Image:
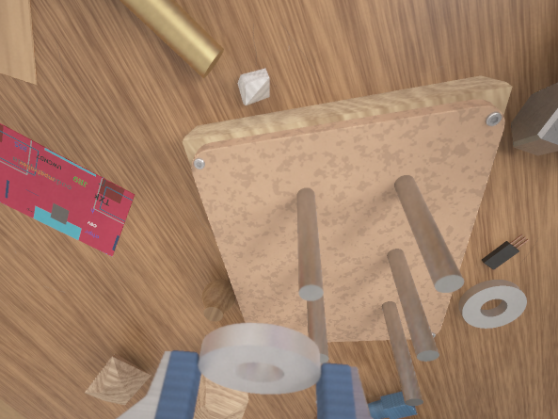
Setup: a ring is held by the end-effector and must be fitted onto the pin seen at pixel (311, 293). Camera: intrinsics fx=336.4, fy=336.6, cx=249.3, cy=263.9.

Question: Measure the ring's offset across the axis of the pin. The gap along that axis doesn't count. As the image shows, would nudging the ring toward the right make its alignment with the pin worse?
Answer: No
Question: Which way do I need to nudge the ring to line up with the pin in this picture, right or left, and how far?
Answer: Right, 16 mm
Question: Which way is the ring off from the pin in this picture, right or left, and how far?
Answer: Left, 16 mm
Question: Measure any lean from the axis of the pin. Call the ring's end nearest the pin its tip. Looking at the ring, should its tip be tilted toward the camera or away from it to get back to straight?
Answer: away
